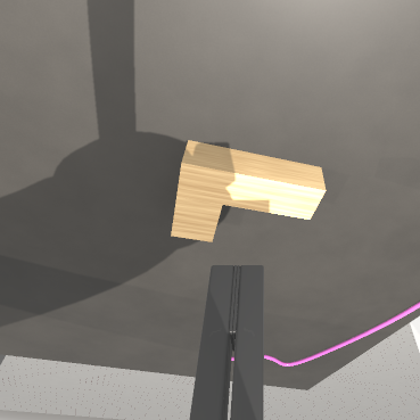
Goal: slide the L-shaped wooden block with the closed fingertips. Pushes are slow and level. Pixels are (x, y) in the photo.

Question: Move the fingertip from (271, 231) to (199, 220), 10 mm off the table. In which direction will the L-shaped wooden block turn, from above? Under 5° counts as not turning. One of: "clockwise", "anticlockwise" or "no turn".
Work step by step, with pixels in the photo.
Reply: In the photo, it goes mostly left.
The center of mass is at (233, 190).
The push's line passes below the center of mass.
Pushing left, below the center of mass, turns it clockwise.
Answer: clockwise
